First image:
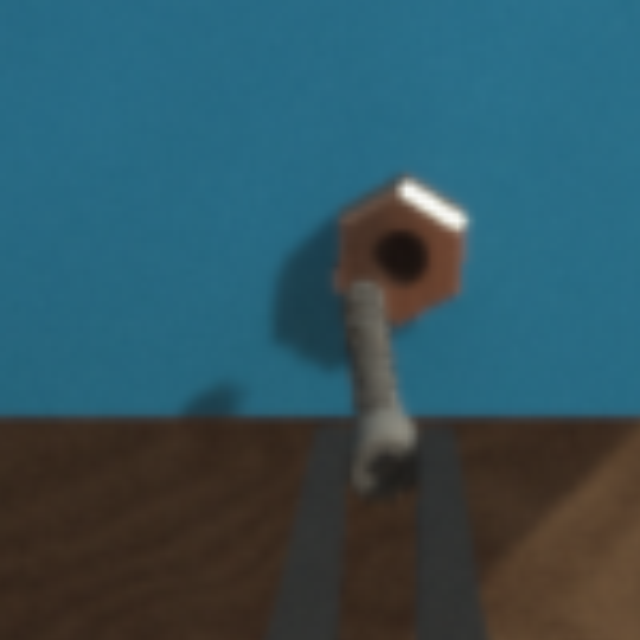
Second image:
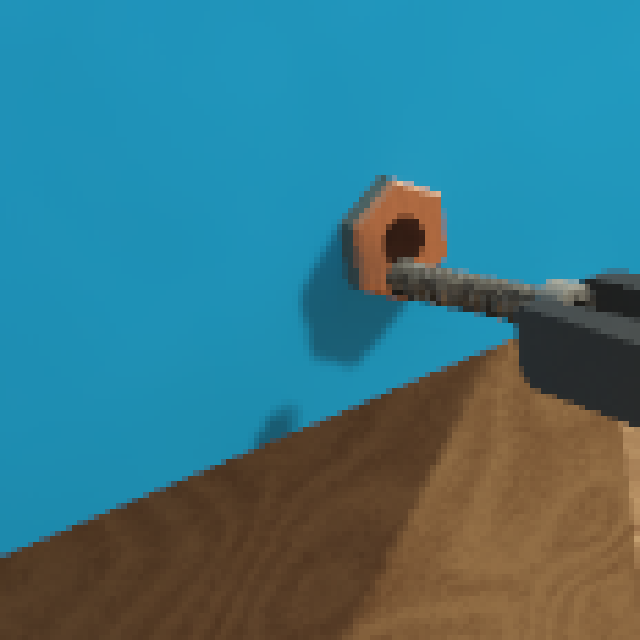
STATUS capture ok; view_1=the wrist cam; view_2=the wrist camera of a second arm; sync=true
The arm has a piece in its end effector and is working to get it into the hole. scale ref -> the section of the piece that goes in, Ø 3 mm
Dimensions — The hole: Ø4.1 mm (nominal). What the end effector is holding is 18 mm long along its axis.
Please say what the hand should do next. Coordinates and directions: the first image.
Tilt the piece's rear end 6° left, pivoting on its tip. Shift the piece 2.5 mm right and 1.8 mm closer to the camera. Then guide it straight in.
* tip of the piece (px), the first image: [363, 302]
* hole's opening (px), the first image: [400, 259]
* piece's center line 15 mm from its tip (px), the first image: [380, 438]
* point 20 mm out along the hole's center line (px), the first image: [394, 433]
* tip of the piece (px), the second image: [399, 277]
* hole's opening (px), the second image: [403, 241]
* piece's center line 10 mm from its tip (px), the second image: [495, 298]
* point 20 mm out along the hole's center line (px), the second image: [577, 284]
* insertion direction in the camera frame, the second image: [-0.72, -0.07, 0.69]
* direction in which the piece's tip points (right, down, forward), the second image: [-0.79, -0.07, 0.61]
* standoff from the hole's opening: 2.1 mm
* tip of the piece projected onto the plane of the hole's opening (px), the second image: [381, 273]
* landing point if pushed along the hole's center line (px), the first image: [364, 285]
